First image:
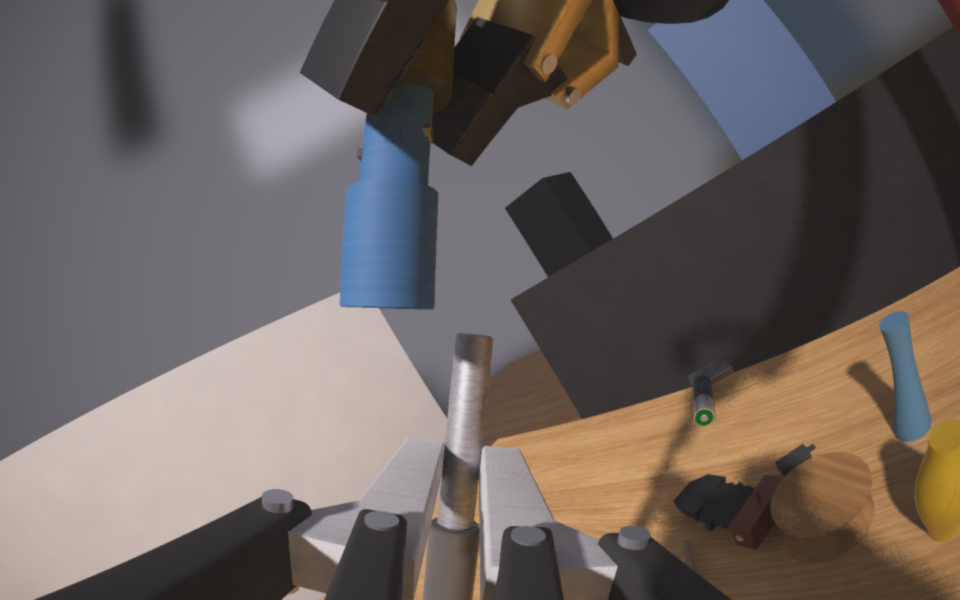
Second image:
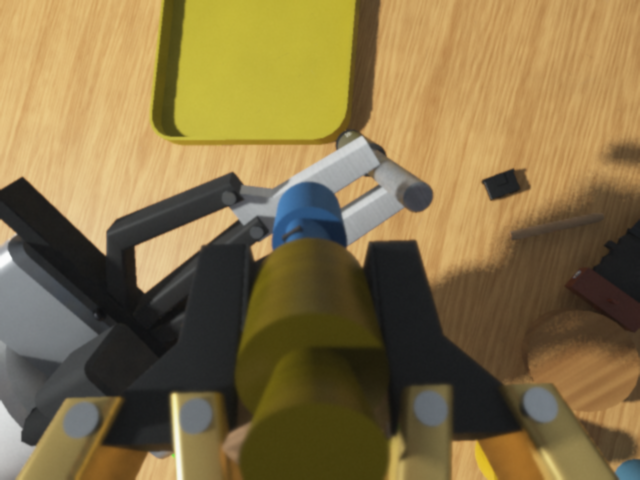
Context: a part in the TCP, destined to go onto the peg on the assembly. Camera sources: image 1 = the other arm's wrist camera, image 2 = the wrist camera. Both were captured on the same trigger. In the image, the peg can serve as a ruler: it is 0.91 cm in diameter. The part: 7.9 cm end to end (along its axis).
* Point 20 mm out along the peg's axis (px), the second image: [450, 222]
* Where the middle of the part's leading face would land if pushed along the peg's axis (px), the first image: [386, 315]
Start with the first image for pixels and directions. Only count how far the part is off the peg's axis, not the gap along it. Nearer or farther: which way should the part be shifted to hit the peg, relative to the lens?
Farther
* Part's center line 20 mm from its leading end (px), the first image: [392, 199]
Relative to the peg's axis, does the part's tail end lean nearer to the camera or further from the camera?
Nearer
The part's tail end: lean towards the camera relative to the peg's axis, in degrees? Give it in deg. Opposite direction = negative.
7
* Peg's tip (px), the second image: [419, 198]
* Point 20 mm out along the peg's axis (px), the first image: [483, 255]
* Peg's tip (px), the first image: [474, 335]
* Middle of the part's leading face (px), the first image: [387, 308]
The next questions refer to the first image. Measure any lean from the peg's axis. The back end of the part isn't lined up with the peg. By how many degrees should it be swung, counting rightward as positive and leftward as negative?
+5°
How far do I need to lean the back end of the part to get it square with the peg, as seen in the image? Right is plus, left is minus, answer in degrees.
5°
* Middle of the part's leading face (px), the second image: [308, 211]
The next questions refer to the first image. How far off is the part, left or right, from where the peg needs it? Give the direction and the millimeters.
19 mm left
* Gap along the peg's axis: 1 mm
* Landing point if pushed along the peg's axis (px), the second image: [308, 210]
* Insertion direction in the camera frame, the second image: [-0.18, -0.38, 0.91]
